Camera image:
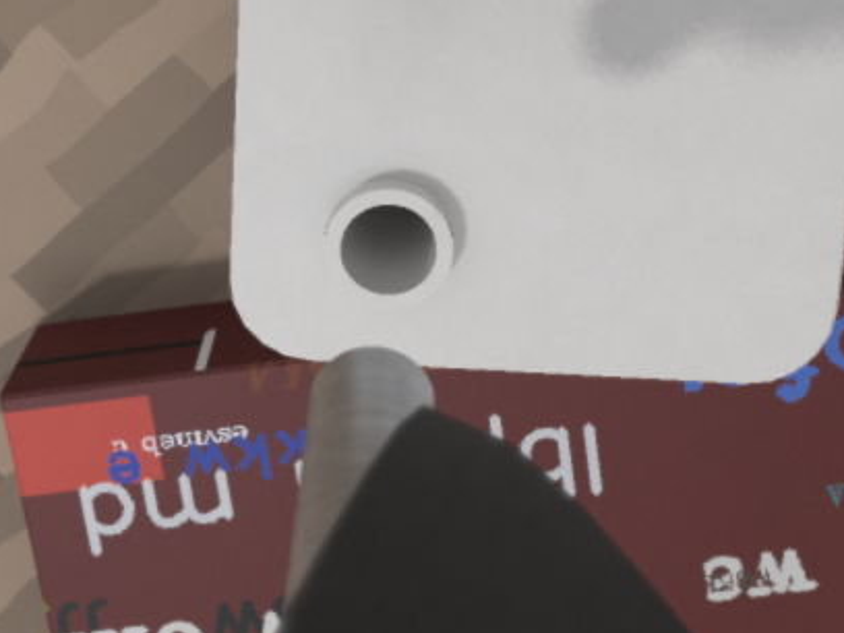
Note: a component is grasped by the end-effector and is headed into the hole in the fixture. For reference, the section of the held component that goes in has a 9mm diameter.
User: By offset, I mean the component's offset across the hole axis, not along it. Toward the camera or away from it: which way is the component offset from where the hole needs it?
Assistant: Toward
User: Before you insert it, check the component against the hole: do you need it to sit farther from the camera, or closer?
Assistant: Farther
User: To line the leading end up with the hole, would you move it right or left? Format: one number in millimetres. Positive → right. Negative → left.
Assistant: 1
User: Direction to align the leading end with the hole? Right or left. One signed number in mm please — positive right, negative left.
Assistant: 1
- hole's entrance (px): [388, 250]
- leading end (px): [372, 403]
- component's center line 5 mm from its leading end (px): [370, 445]
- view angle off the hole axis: 26 degrees
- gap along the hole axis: 30 mm
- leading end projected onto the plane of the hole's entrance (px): [379, 221]
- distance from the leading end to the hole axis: 3 mm
